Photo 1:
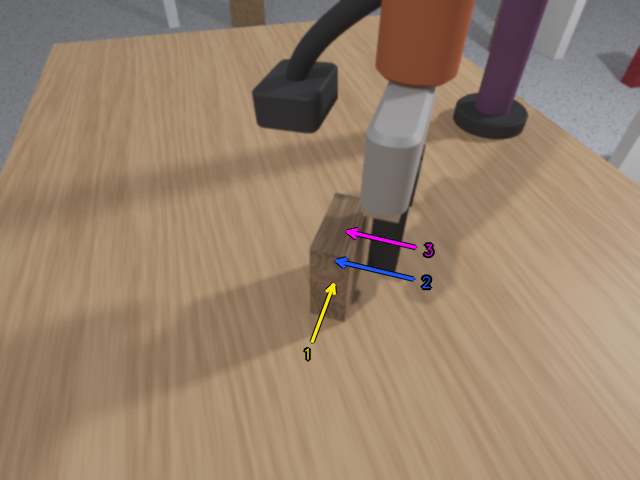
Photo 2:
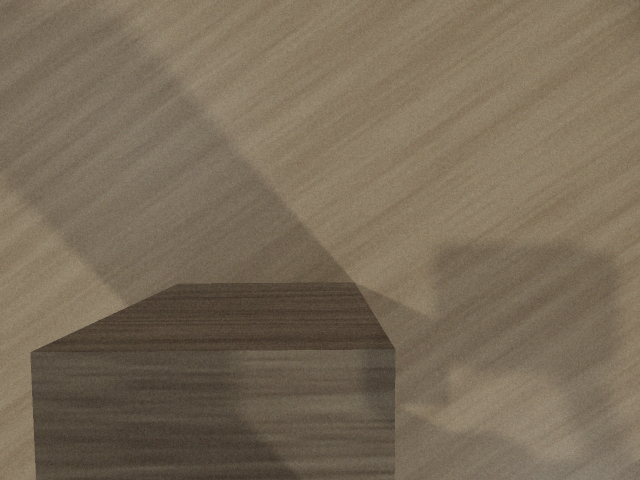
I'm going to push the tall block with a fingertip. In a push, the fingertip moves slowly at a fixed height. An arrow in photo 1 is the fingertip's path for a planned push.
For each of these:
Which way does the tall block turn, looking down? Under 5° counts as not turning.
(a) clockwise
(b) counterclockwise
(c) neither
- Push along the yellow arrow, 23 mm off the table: c
